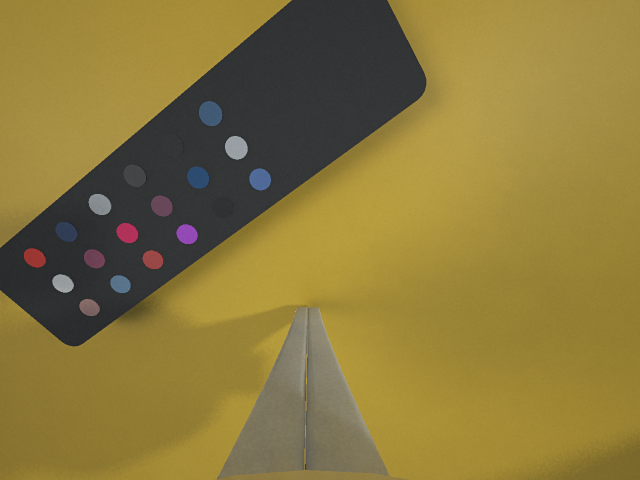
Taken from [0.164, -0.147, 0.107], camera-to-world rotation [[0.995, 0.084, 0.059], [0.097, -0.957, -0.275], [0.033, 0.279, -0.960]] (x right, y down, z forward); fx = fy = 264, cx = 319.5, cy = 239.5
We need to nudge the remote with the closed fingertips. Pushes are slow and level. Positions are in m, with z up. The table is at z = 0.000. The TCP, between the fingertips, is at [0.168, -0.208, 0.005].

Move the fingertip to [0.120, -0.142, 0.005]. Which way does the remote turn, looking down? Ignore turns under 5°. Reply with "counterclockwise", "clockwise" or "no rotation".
counterclockwise
